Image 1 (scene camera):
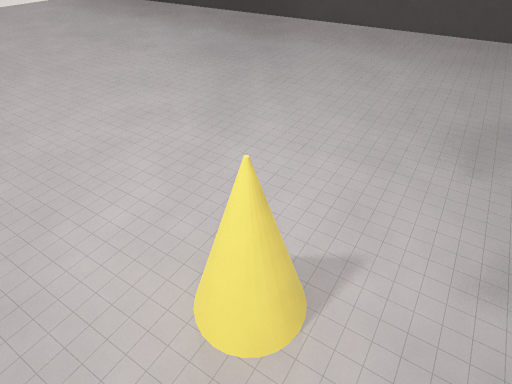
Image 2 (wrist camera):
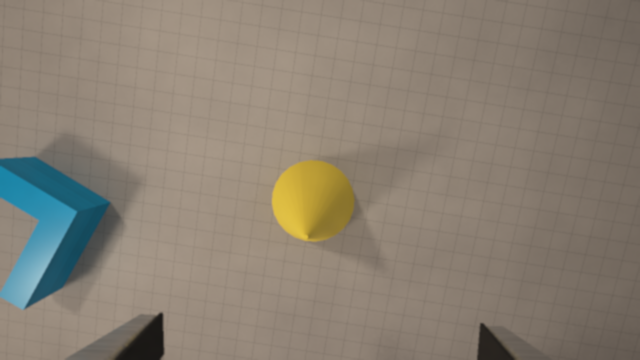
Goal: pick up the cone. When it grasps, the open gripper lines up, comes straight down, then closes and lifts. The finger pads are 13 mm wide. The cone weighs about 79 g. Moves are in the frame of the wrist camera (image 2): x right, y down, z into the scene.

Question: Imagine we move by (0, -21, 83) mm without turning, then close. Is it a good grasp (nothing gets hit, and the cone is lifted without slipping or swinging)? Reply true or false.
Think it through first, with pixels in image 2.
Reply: Open fingertips: (237, 221) and (404, 226)
Their height above the table: 67 mm
Way in: clear.
The fingers overlap it by 24 mm from their tips.
Width at the pads: 16 mm
Once gripped, the pads press on it about 20° from head-on.
Weight: about 79 g
Center of mass: (311, 207), 0 mm horizontally from the middle of where it's gripped
The pads can hold that.
Answer: true

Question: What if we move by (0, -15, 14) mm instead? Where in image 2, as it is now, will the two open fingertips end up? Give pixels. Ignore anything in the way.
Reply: (183, 268) and (457, 277)

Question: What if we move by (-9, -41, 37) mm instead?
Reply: (184, 185) and (408, 191)

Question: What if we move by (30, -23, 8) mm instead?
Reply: (275, 245) and (565, 254)
